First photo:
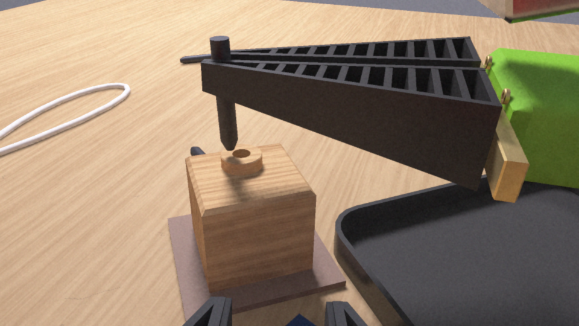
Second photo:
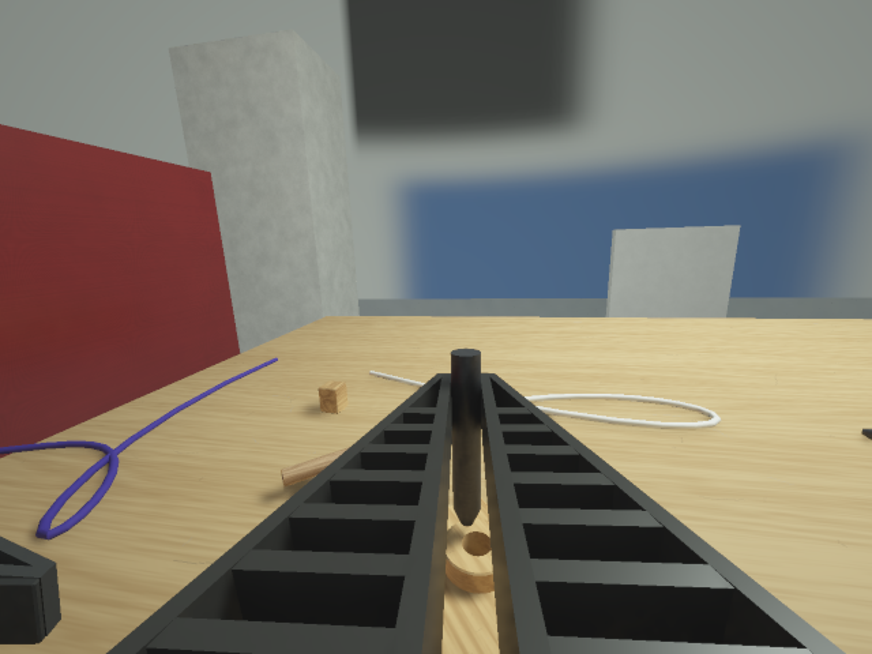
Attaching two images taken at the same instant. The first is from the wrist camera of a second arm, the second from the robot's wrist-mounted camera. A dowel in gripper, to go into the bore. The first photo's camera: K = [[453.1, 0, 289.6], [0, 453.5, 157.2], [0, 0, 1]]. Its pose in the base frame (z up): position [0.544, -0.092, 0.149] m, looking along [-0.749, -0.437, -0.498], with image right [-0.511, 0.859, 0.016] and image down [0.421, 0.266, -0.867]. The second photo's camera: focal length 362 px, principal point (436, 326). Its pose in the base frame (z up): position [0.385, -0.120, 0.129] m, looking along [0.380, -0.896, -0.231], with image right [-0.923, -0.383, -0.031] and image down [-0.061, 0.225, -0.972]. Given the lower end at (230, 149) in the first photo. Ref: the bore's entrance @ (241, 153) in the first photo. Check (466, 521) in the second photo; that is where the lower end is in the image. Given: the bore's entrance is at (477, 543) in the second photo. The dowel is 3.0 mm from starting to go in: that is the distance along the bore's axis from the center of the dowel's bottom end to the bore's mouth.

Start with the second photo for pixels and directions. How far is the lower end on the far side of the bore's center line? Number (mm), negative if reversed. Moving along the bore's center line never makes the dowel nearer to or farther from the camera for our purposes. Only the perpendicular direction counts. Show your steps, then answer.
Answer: The second photo: lower end at (466, 521), bore at (477, 543)
The first photo: lower end at (230, 149), bore at (241, 153)
Let g be the gap along the axis, d the offset away from the second photo's camera, and s the offset to the right in the second photo
s ≈ -2.6 mm
In the second photo it looks 4.9 mm out along the axis: 0.72 g + 0.7 d + 0.01 s = 4.9
In the first photo it looks -4.6 mm across the axis (right is positive): -0.94 d + 0.34 s = -4.6
Solving: g = 3.0 mm, d = 4.0 mm
Answer: 4.0
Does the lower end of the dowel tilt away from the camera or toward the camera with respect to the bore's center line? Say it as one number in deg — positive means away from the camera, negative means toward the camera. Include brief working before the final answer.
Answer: Lower end at (466, 521)
30 mm back along its center line: (466, 417)
If it were straight, that would be at (465, 419)
The difference has a component of 2.3 px away from the camera
At about 1.9 px/mm, that's 2.3 / 1.9 = 1.2 mm
Its tail end leans asin(1.2 / 30) = 2° that way, so its lower end points toward the camera
Answer: -2
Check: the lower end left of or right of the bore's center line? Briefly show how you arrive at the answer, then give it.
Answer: Lower end at (466, 521), bore at (477, 543)
Gap along the axis ≈ 3.0 mm
Pushed straight in, it lands at (467, 530)
Its miss has a component of 9.8 px left
Scale that way ≈ 3.81 px/mm
Offset = 9.8 / 3.81 = 2.6 mm
Answer: Left
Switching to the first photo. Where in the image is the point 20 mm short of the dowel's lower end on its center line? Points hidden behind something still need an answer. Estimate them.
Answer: (225, 105)
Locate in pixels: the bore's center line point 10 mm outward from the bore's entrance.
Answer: (240, 132)
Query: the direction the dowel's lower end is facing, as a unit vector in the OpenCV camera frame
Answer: [0.02, 0.87, 0.49]
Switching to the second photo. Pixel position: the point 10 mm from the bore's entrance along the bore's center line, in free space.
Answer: (476, 510)
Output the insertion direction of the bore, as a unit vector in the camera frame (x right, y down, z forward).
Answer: [0.03, 0.97, 0.23]
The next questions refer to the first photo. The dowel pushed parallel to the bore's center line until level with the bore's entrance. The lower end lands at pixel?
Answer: (230, 155)
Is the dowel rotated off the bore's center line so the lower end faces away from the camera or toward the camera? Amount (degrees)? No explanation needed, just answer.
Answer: 1° toward
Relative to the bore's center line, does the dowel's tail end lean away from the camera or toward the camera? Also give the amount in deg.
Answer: 1° away
